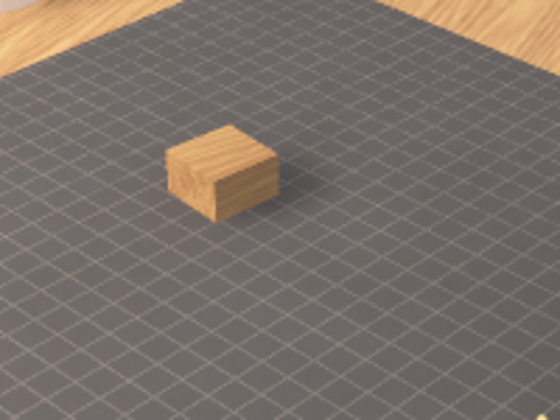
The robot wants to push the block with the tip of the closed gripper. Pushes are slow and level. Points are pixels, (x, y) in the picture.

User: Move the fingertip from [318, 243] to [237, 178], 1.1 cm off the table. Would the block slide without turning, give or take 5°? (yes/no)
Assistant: yes
